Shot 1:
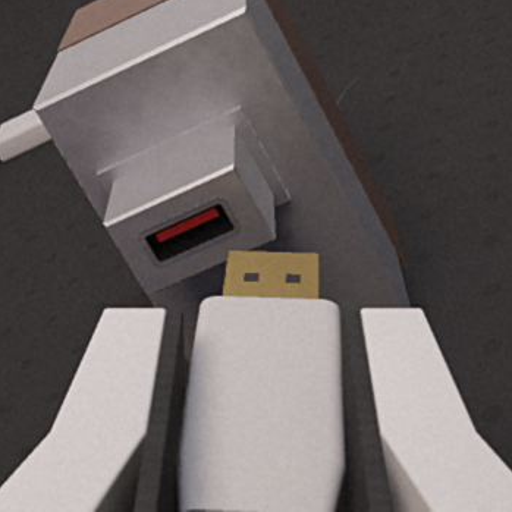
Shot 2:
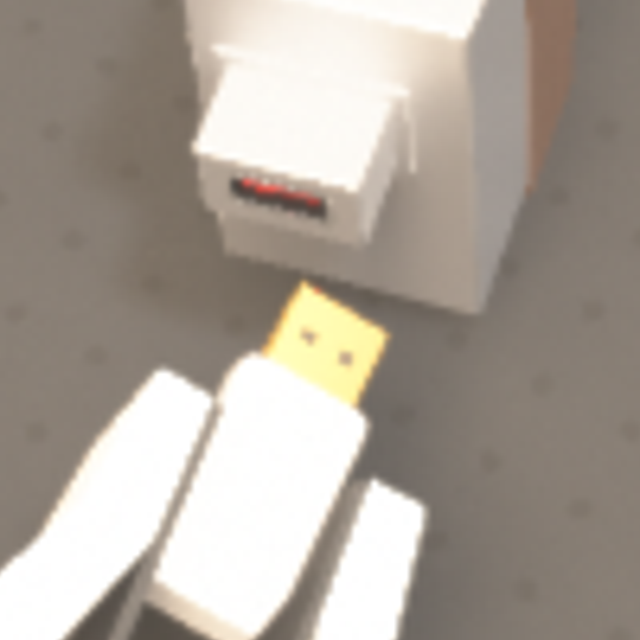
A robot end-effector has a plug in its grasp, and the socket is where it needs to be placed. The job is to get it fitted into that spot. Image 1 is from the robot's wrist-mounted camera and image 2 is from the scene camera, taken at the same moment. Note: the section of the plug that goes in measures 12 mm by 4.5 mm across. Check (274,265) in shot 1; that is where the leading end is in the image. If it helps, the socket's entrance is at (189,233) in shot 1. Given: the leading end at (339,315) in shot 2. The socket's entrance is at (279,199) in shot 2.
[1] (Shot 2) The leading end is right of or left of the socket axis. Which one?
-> Right
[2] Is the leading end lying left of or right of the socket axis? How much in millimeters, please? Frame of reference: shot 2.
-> Right, 12.0 mm
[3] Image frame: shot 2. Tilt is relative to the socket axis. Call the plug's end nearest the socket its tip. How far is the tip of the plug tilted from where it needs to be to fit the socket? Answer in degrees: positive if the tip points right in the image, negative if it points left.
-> +4°
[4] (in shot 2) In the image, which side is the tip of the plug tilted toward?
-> Right
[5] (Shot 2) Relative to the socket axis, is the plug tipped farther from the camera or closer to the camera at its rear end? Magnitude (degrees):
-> Farther, 1°
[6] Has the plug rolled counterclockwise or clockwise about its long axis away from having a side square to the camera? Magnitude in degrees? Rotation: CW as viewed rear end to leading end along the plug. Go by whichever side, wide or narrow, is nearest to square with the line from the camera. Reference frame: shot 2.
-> Can't tell exactly from this view: somewhere between 14° clockwise and 17° counterclockwise. I'd look again from closer, or from another side.
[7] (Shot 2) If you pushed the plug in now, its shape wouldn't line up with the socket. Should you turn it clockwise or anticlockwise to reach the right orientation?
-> Turn it anticlockwise.
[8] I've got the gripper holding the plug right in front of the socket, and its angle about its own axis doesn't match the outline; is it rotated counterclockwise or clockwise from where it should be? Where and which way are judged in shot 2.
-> It's rotated 26° clockwise from where it should be.
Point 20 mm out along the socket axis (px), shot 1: (181,320)
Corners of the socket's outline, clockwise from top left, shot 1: (143,237), (220,202), (235,229), (159,263)
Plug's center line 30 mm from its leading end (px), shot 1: (262,441)
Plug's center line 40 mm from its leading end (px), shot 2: (201,599)
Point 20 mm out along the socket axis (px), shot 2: (223,334)
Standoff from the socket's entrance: 11.9 mm
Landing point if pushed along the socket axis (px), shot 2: (370,235)
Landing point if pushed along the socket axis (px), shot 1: (271,218)
